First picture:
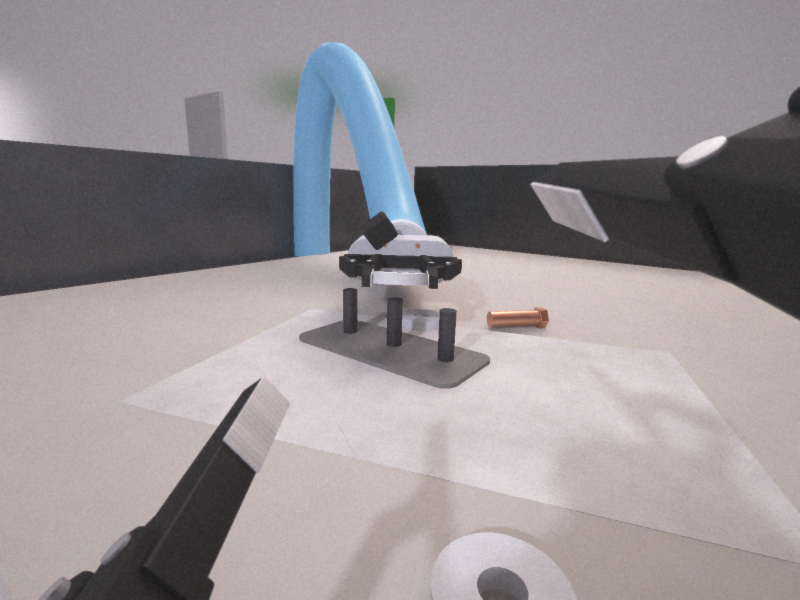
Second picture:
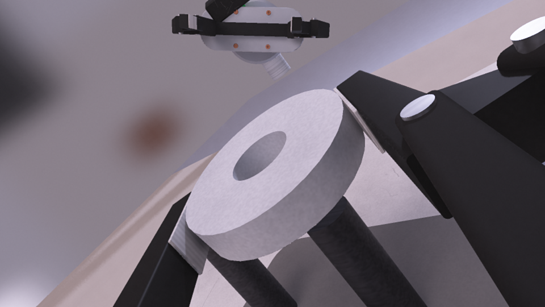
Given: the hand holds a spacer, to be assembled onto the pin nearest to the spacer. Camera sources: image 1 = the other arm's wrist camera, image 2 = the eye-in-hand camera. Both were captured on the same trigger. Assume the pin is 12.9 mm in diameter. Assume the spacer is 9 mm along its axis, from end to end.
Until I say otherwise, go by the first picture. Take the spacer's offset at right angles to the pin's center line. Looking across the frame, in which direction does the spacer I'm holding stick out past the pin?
To the right.
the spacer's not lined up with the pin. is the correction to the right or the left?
to the left
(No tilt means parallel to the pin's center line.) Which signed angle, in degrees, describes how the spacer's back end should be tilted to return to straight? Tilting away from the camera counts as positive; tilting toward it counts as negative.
-9.8°
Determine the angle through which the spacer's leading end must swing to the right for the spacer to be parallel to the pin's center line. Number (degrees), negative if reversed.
1.0
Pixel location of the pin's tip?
[395, 299]
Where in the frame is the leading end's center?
[399, 283]
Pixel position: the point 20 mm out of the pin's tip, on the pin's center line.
[395, 275]
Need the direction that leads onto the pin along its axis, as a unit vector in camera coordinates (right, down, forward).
[-0.03, 0.97, 0.25]
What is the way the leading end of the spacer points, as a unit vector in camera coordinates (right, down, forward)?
[-0.04, 1.00, 0.08]
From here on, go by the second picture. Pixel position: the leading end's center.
[282, 181]
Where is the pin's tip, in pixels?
[324, 213]
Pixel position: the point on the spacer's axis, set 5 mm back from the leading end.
[269, 167]
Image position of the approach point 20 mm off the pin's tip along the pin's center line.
[276, 151]
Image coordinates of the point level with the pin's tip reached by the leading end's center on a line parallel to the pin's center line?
[313, 220]
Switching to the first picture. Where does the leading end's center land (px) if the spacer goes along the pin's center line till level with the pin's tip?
[399, 299]
